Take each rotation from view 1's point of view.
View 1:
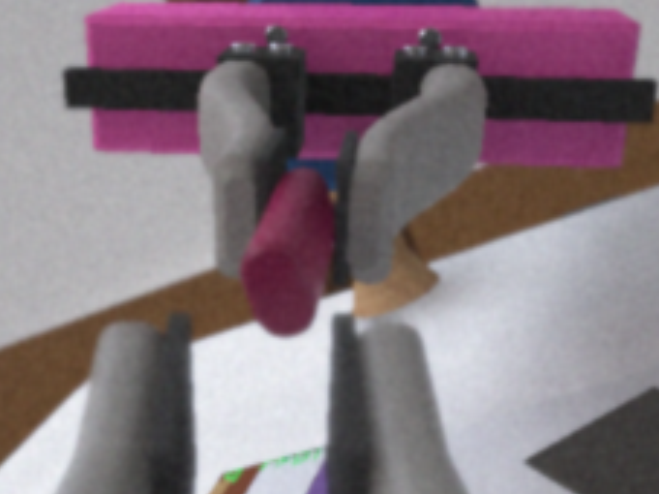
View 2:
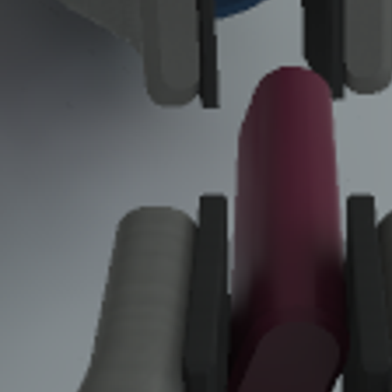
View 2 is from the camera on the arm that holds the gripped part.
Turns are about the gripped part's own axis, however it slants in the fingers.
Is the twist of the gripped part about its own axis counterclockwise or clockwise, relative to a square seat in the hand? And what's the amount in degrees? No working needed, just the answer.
Counterclockwise, 19°
